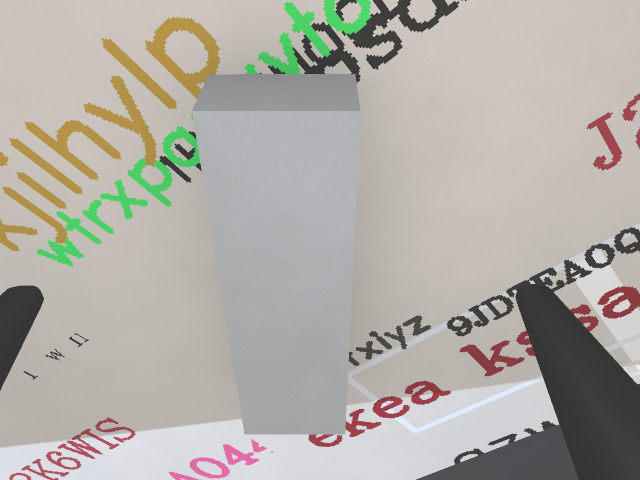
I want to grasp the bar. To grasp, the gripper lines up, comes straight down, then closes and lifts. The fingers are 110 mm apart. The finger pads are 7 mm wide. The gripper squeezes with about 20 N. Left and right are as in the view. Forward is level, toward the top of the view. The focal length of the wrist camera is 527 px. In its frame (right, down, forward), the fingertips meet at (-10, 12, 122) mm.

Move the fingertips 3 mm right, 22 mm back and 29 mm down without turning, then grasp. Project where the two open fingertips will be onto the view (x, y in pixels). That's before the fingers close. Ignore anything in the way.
(114, 278) and (480, 277)

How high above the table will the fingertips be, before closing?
9 mm

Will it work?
Yes.

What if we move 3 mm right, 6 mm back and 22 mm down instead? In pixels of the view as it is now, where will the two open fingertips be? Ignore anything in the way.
(93, 254) and (498, 252)

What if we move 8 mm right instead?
(76, 293) and (550, 292)
